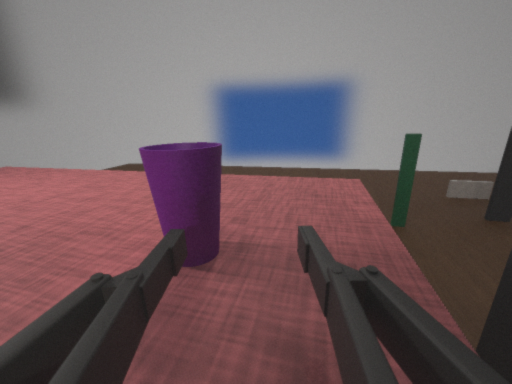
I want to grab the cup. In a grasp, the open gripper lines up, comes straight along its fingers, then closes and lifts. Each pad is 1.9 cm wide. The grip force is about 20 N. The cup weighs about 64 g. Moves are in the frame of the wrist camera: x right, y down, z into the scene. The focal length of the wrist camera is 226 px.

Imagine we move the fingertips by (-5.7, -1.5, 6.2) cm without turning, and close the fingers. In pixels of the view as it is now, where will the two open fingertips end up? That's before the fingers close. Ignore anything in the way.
(145, 210) and (223, 208)

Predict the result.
It's held firmly, and lifts cleanly.

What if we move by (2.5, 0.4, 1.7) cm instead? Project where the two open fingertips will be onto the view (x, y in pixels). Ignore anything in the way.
(228, 242) and (327, 239)

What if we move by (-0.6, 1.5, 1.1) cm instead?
(183, 259) and (286, 256)

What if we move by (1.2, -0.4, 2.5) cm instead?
(212, 229) and (307, 226)

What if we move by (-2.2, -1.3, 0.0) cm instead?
(152, 221) and (263, 218)

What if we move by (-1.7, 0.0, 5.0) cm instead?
(183, 229) and (266, 227)

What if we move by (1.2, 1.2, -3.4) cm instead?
(190, 280) and (335, 276)

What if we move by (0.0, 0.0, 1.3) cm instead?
(191, 237) and (294, 235)
